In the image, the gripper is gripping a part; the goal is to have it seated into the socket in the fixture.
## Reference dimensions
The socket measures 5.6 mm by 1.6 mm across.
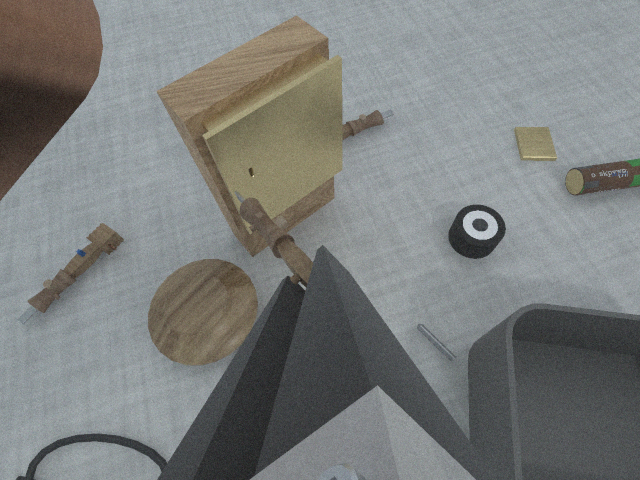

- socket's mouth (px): (251, 172)
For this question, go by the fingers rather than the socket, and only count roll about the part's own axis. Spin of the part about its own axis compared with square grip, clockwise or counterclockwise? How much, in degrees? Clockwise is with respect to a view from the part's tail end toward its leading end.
Unclear from this view: probably between 37° clockwise and 7° clockwise. A closer look or another angle would help.
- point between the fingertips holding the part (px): (316, 274)
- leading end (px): (237, 194)
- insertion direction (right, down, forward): [-0.63, -0.67, 0.38]
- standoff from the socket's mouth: 6 mm
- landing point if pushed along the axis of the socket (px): (229, 186)
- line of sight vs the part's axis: 45°
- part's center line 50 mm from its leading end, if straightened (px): (309, 275)
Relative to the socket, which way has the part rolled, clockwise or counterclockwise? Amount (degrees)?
Unclear from this view: somewhere between 12° clockwise and 19° counterclockwise. I'd look again from closer, or from another side.
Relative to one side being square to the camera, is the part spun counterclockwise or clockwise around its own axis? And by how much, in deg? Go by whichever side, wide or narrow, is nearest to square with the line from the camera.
Can't tell exactly from this view: probably between 15° clockwise and 15° counterclockwise. I'd look again from closer, or from another side.
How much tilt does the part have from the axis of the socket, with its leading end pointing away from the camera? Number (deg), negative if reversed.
8
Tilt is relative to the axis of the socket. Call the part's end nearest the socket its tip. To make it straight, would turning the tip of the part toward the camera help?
Yes
